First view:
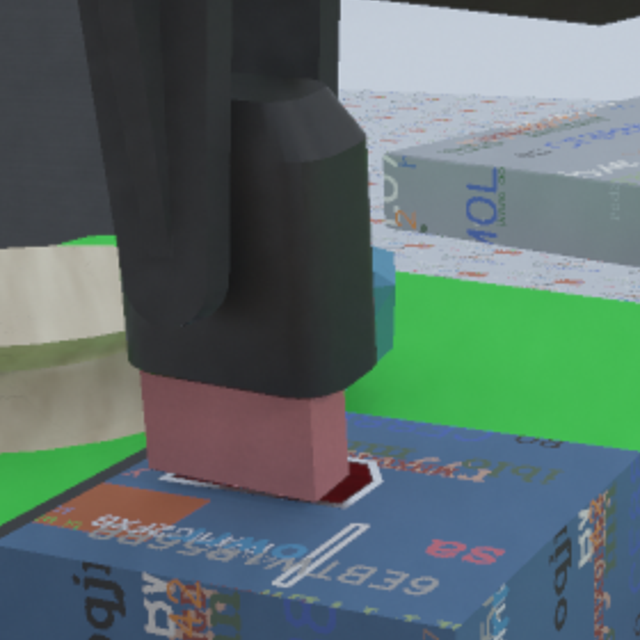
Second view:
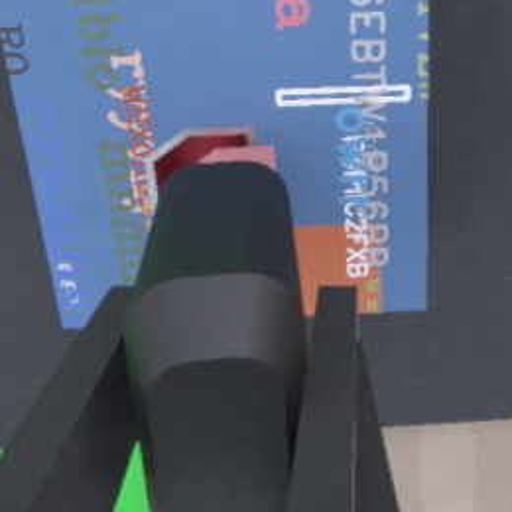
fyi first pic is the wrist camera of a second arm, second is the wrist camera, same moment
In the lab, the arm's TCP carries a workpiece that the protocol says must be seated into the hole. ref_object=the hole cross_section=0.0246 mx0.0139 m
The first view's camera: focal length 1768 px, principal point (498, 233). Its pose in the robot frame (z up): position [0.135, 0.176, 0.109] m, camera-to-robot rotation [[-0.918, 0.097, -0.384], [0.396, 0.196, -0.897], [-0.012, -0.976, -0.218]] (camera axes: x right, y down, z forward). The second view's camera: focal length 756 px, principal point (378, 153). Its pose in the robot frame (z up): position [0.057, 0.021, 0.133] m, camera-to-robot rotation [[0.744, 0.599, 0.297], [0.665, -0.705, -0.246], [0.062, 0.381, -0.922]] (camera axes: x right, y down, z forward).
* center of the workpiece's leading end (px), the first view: (259, 464)
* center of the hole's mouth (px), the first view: (282, 472)
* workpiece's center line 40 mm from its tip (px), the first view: (237, 156)
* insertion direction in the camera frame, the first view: [0.01, 0.98, 0.22]
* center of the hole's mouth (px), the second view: (207, 212)
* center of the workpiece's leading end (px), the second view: (232, 224)
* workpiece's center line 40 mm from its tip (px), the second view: (225, 399)
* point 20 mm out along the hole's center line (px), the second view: (184, 285)
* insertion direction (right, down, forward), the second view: [-0.06, -0.38, 0.92]
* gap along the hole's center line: 2.3 mm
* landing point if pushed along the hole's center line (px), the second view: (234, 217)
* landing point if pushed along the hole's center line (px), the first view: (260, 481)
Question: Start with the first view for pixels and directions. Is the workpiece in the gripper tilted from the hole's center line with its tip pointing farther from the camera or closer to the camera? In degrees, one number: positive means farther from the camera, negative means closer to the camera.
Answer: 6
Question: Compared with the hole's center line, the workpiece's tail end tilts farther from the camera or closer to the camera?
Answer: closer
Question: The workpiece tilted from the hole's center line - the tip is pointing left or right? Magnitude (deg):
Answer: right, 1 deg
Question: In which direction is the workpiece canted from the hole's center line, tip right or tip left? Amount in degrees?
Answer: right, 1 deg
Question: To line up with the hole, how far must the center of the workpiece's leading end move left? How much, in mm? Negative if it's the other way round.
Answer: -2.8
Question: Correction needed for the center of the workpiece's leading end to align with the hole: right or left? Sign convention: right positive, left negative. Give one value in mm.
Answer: 2.8
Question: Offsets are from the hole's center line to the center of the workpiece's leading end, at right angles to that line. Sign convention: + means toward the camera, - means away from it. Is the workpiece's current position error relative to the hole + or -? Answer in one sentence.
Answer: The error is +.
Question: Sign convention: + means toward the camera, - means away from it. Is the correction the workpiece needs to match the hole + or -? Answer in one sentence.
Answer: The correction is -.
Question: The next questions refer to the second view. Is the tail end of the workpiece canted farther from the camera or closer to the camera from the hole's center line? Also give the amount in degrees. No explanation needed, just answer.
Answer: closer, 4 deg
